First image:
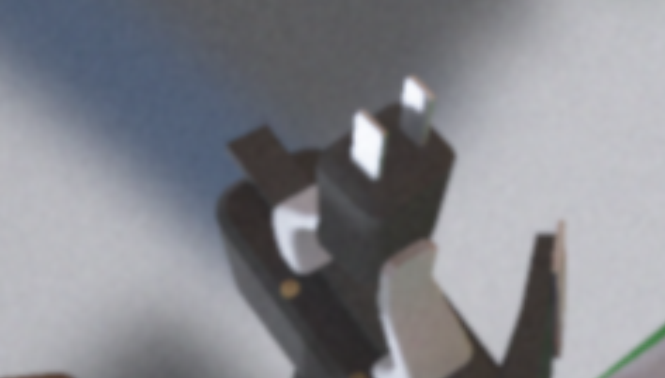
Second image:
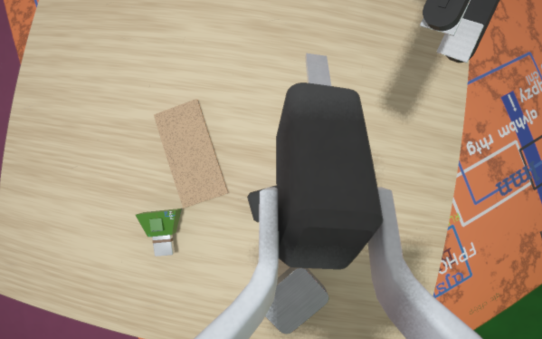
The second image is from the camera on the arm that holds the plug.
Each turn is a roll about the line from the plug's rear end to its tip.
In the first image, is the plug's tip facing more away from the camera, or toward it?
Toward

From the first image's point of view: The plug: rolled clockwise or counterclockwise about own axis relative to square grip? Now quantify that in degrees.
8.4° counterclockwise
